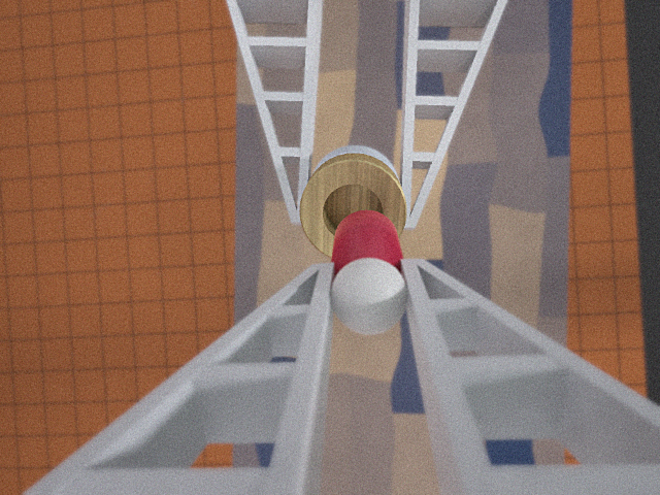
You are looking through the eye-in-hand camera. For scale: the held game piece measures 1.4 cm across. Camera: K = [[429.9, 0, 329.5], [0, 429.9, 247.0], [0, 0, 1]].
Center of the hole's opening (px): (352, 213)
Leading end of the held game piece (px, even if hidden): (366, 239)
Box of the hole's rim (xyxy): [322, 184, 383, 241]
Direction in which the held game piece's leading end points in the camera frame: [0.06, -0.37, 0.93]

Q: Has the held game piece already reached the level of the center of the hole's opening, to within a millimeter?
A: No
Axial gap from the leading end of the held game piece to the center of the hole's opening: 8 mm
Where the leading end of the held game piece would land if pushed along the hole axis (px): (365, 228)
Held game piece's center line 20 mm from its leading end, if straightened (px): (366, 279)

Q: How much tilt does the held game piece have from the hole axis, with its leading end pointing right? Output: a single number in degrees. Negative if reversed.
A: -1

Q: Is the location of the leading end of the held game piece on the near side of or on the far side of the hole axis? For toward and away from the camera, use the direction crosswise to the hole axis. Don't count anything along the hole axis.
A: Far side

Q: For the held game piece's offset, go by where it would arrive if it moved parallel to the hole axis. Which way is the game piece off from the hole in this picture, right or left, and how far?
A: Right, 3 mm

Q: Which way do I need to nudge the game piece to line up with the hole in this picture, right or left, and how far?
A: Left, 3 mm

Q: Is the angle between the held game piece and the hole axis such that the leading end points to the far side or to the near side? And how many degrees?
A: 0°
